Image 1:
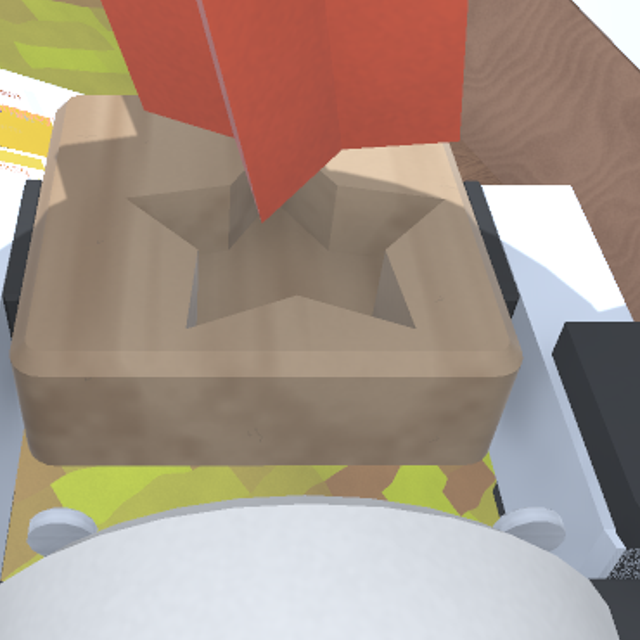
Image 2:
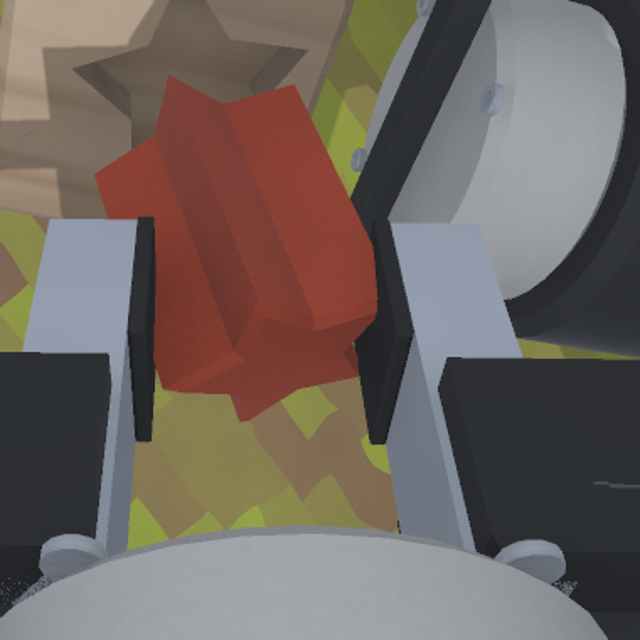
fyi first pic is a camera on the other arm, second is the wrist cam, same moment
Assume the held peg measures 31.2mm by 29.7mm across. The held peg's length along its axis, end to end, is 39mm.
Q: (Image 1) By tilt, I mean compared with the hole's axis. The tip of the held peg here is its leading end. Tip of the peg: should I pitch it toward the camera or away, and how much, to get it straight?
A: Toward, 19°
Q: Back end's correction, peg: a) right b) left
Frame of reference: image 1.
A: a
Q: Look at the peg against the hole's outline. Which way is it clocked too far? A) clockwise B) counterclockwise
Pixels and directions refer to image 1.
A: B
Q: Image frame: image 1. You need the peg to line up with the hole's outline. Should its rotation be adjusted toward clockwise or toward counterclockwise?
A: It should be adjusted toward clockwise.
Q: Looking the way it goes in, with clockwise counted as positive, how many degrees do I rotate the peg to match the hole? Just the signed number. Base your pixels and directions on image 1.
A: +17
